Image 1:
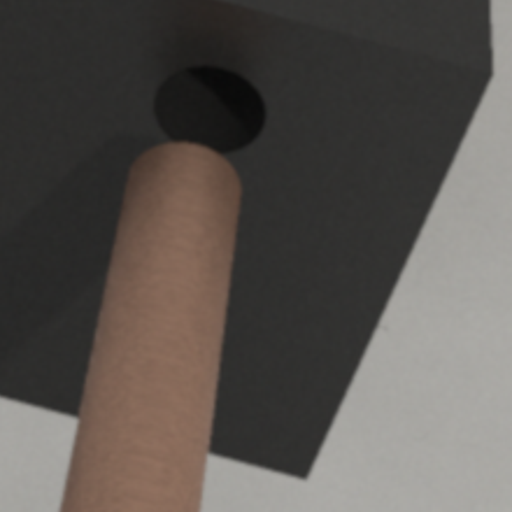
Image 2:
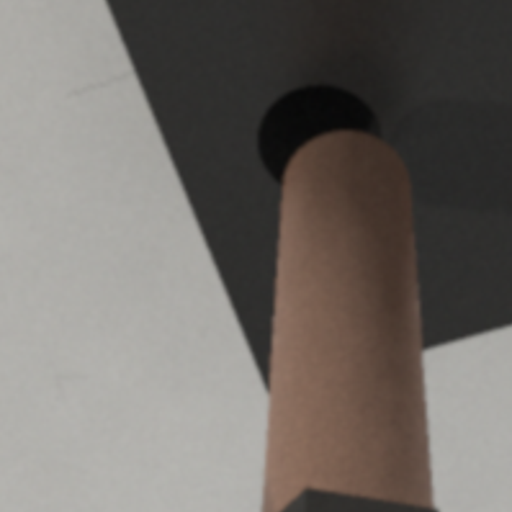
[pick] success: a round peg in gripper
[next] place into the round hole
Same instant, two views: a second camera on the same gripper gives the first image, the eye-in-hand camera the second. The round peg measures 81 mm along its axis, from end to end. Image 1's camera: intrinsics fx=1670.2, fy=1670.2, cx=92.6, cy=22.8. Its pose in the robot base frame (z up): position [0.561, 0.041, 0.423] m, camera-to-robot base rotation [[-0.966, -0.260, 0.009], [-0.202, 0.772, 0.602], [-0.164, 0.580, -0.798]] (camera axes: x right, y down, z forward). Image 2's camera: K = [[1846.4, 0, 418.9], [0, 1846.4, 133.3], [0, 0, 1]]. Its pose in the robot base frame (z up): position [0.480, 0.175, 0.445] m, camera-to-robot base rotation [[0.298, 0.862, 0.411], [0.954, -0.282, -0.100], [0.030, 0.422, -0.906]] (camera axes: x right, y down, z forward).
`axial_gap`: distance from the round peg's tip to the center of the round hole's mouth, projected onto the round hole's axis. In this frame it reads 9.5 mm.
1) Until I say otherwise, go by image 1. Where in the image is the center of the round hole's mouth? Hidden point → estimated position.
(209, 111)
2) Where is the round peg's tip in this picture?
(184, 186)
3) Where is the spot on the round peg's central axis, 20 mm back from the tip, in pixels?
(159, 335)
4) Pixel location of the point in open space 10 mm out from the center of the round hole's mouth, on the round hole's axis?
(198, 174)
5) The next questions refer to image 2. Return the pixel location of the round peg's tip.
(346, 189)
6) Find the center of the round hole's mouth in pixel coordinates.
(319, 141)
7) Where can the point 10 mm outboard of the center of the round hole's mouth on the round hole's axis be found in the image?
(317, 190)
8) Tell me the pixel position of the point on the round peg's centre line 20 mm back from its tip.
(347, 299)
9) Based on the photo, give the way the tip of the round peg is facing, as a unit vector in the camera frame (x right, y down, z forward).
[-0.04, -0.41, 0.91]
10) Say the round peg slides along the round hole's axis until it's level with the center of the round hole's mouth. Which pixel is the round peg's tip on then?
(347, 143)
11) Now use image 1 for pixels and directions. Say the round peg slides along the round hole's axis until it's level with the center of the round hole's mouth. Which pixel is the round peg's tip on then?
(195, 125)
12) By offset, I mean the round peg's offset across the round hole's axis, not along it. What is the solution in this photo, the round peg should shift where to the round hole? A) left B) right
B
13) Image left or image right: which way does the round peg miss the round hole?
Image left
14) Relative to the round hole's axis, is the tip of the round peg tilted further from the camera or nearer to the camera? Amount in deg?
1° nearer
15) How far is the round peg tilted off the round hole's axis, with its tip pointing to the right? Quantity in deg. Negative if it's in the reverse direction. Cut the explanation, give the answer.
-1
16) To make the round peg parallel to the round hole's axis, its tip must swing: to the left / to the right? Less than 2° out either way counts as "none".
none
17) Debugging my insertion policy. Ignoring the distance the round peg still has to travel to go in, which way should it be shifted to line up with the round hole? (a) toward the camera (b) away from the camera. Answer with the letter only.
a
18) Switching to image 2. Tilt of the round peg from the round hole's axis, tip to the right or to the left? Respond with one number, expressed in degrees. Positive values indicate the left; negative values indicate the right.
0
